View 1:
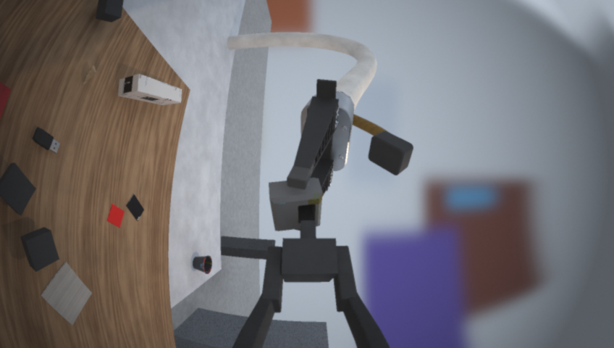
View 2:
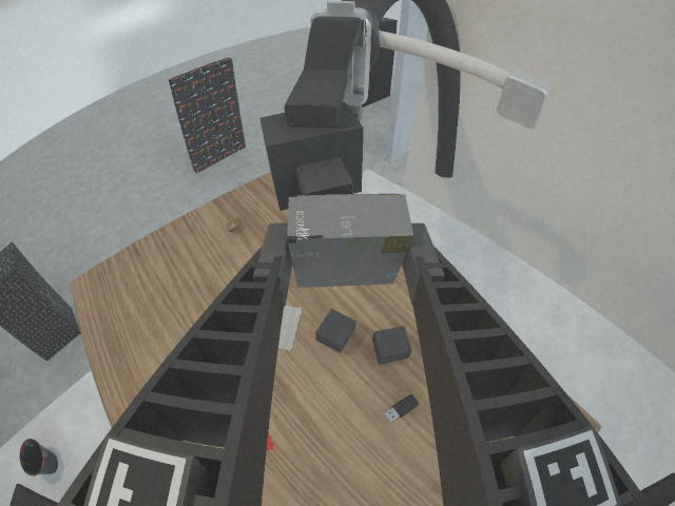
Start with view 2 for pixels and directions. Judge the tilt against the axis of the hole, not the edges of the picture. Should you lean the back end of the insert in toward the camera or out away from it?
toward
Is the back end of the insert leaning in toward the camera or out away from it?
away
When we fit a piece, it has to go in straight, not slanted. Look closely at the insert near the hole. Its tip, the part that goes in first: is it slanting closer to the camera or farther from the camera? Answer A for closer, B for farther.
A
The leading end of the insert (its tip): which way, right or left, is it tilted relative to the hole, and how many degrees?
Right, 14°
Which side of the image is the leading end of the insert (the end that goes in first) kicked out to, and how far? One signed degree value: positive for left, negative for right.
-14°
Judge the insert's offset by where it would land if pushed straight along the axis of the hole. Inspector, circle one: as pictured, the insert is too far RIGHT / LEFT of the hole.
Left
